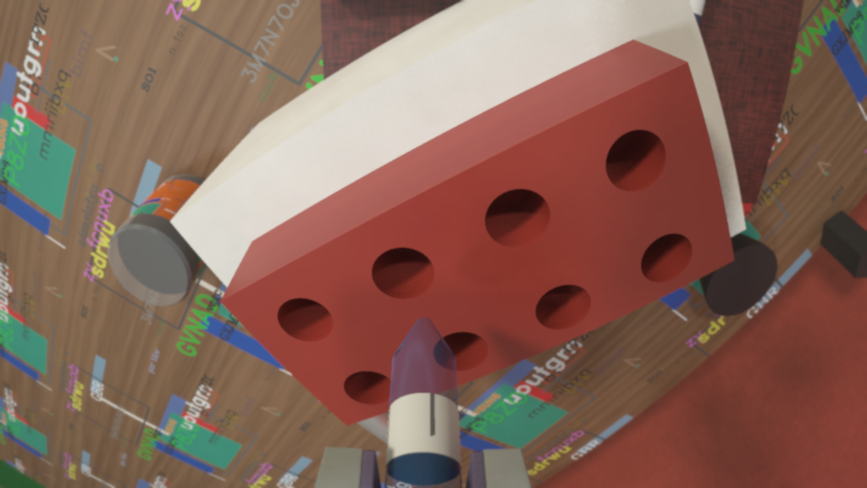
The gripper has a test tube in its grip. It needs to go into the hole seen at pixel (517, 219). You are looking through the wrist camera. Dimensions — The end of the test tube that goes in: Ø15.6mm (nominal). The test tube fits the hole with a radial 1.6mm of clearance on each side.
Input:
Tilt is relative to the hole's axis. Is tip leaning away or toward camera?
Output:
toward
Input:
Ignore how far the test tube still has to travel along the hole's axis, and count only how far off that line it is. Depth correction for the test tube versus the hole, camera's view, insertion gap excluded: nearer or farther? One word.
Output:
nearer
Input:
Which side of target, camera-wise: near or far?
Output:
Far.
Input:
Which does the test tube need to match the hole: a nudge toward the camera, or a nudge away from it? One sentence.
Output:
It needs a nudge toward the camera.
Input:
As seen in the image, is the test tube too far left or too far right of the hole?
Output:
Too far left
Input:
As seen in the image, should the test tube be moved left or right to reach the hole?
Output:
Right
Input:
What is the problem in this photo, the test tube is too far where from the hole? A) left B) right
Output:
A
